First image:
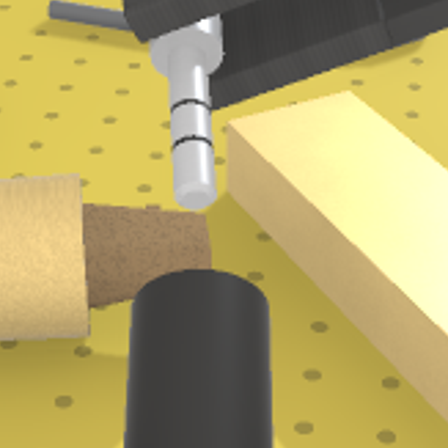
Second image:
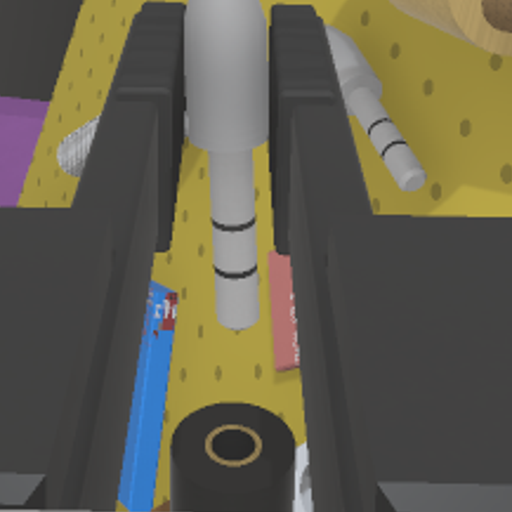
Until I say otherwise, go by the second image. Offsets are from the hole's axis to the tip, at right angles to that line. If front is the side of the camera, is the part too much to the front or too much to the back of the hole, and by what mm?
Too much to the back, 1 mm.
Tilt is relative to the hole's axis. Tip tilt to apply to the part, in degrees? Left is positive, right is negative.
+3.5°
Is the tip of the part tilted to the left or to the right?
The tip is tilted to the right.
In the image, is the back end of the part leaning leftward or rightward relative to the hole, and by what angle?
Leftward, 3.5°
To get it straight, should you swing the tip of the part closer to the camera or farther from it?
farther
